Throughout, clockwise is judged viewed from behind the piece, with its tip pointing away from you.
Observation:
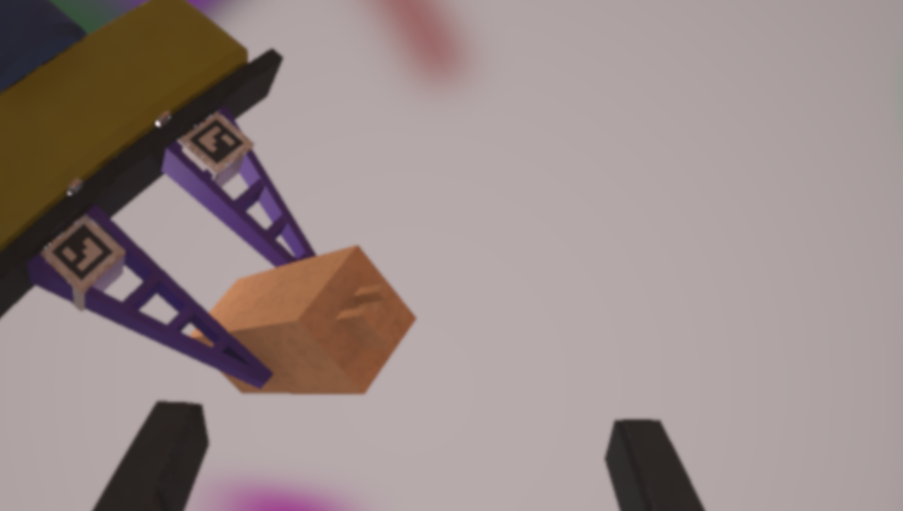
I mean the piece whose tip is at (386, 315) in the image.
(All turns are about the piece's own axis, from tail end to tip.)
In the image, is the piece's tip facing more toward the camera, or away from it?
Toward
